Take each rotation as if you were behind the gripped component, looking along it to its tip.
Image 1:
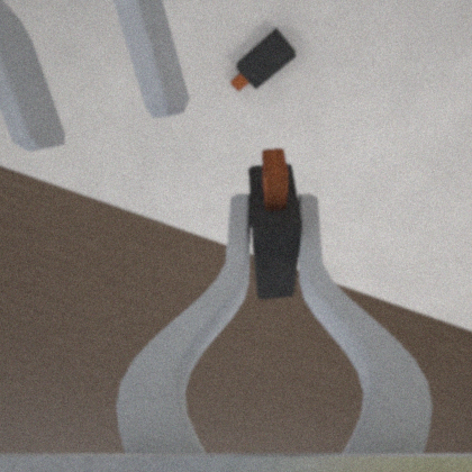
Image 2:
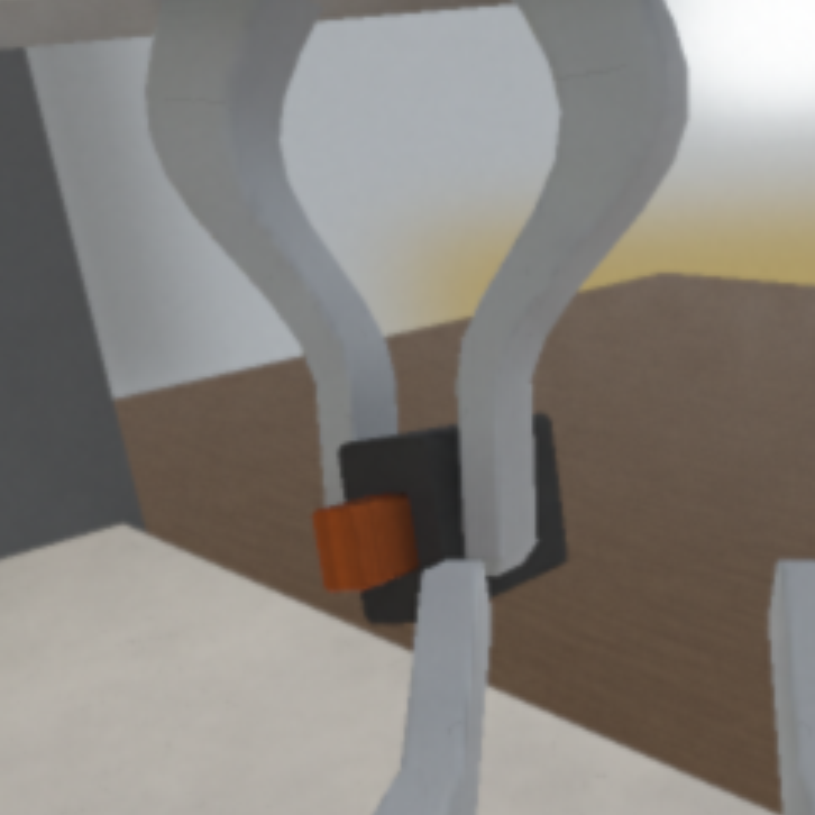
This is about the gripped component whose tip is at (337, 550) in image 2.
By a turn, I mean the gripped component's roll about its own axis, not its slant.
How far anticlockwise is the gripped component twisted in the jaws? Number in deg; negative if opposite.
-6
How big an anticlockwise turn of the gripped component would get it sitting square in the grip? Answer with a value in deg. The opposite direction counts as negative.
6
